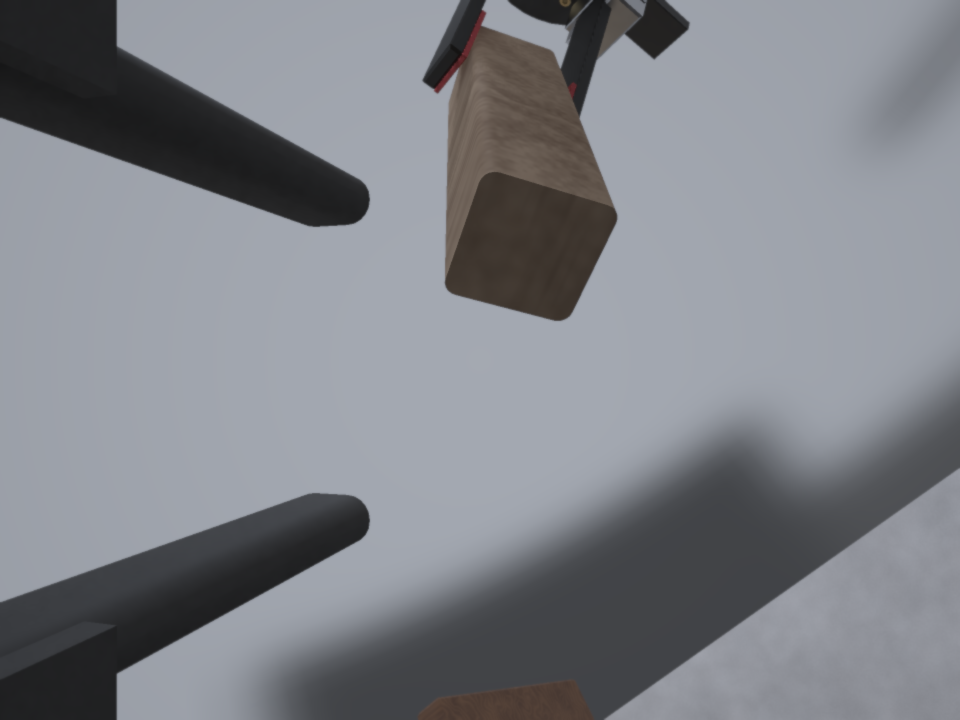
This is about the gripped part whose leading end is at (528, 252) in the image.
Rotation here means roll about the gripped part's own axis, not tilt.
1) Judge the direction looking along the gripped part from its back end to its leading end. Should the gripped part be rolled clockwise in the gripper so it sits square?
No
